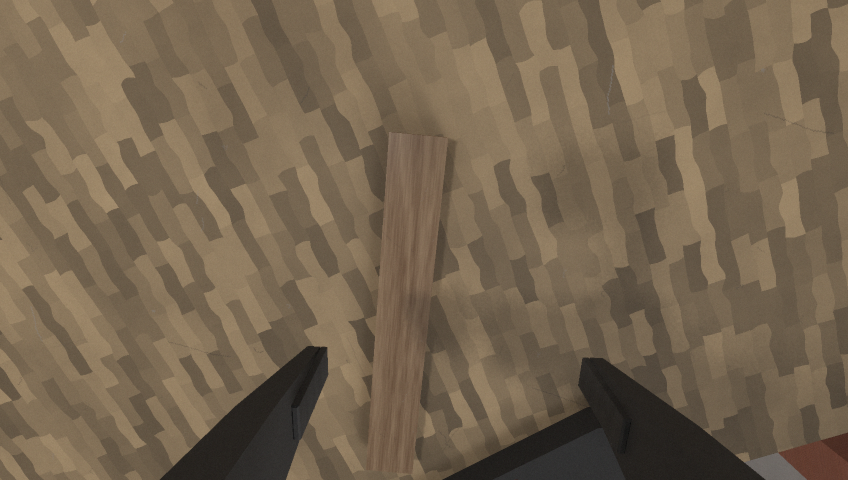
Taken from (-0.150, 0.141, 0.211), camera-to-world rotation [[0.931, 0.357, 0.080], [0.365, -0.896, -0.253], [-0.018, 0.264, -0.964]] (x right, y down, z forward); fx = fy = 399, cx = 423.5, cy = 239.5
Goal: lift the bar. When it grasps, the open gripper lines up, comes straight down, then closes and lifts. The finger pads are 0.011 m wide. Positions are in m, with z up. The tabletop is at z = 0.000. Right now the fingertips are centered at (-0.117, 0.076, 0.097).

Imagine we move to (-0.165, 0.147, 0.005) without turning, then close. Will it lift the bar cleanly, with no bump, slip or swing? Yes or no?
No

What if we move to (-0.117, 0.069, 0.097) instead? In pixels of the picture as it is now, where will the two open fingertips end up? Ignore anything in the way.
(321, 377) and (569, 388)

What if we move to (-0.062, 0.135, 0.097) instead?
(562, 257) and (838, 268)

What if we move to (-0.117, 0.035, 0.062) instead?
(320, 390) and (507, 398)
